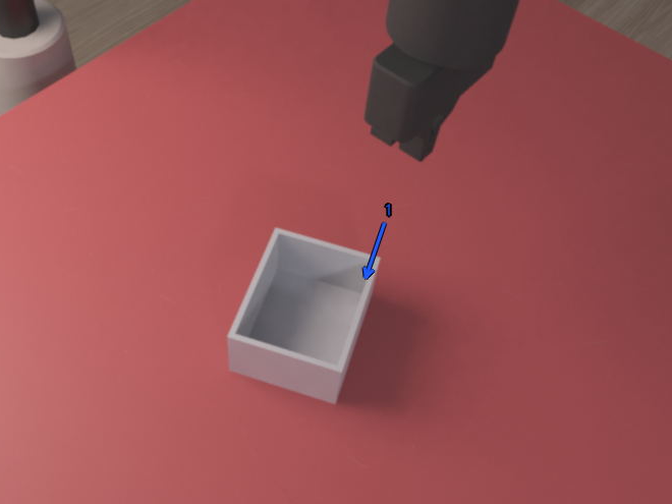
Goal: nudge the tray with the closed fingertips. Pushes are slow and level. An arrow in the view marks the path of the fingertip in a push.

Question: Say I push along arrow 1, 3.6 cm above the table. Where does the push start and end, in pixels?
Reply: From (384, 223) to (365, 277)

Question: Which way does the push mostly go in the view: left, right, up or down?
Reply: down

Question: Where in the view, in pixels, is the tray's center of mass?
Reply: (304, 317)

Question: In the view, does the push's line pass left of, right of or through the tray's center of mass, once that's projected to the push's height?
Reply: Right of it

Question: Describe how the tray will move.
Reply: It slides, and turns clockwise by about 10° (seen from above).
